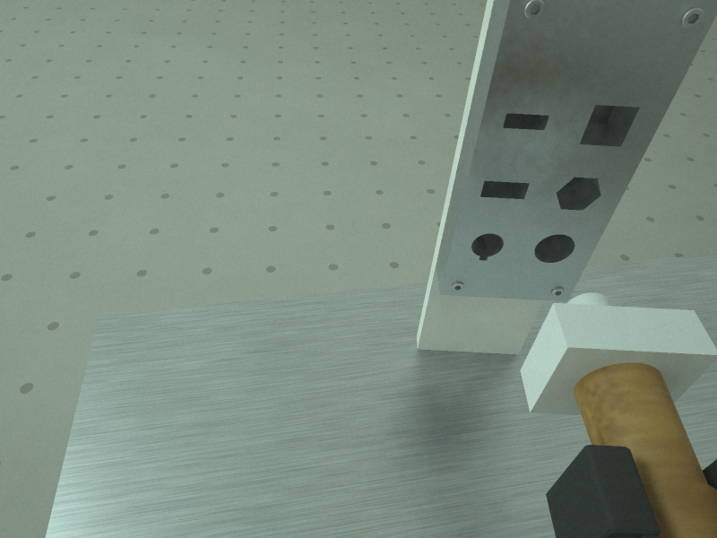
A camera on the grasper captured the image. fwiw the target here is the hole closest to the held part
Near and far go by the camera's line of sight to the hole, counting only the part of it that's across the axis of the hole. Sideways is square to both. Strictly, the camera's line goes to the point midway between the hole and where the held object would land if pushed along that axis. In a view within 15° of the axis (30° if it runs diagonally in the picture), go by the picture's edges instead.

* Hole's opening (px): (554,249)
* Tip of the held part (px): (586,306)
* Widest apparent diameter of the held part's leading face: 45 px
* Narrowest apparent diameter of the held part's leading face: 26 px
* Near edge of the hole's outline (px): (549,236)
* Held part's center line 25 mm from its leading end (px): (616,385)
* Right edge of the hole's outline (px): (574,242)
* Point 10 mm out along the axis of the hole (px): (562,270)
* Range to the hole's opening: 17.3 cm
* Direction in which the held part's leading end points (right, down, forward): [0.03, -0.71, 0.70]
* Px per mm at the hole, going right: 3.3
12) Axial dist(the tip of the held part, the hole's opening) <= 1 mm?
No
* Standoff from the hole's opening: 28.8 mm
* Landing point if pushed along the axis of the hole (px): (559,237)
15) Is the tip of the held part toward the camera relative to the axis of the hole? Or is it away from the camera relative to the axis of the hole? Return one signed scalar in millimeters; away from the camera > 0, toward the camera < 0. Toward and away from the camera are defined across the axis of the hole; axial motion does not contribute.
-4.0
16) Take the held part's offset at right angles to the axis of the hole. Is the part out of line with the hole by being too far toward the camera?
Yes
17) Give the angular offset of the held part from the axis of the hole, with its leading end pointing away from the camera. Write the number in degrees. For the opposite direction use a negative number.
0
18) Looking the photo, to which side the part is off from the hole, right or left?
Right
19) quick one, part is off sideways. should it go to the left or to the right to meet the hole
to the left
